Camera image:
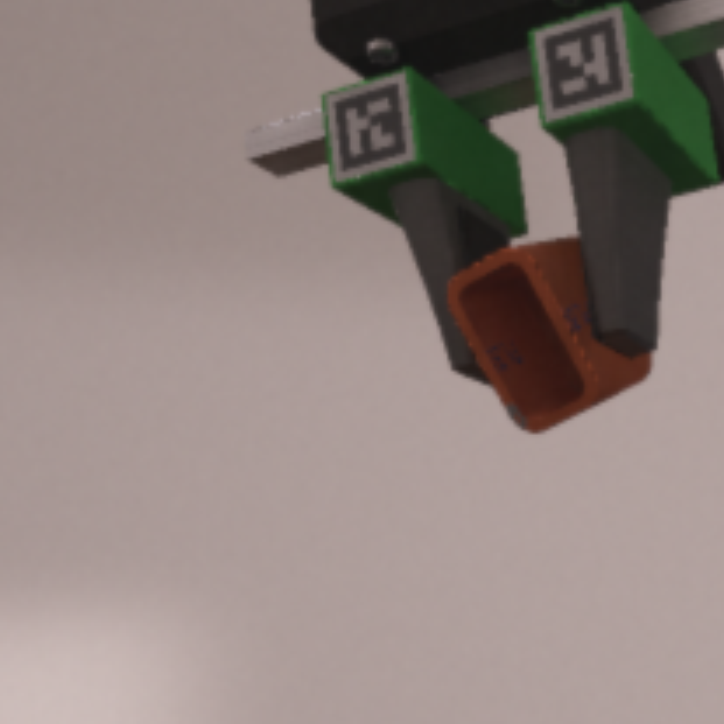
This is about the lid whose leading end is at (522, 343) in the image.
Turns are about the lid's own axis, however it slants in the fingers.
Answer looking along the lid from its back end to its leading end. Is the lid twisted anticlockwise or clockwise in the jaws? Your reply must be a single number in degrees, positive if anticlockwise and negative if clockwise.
-13
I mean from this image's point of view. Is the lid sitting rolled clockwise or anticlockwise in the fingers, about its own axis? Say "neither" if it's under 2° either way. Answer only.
anticlockwise
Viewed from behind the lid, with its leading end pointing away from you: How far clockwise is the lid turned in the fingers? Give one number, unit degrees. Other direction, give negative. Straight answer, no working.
13
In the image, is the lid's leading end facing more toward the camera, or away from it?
toward
